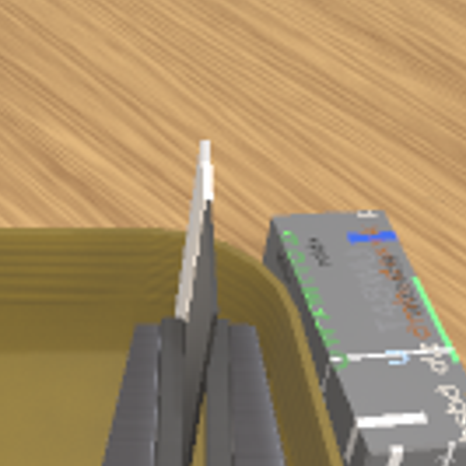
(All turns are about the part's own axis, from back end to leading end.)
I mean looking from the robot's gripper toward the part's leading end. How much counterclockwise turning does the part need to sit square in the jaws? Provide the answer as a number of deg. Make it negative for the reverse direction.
6
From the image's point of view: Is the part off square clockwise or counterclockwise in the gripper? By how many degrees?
clockwise, 6 deg
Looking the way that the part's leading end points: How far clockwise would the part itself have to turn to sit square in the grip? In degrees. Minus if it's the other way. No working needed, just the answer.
-6
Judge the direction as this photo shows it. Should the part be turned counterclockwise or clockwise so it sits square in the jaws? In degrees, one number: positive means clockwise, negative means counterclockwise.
-6
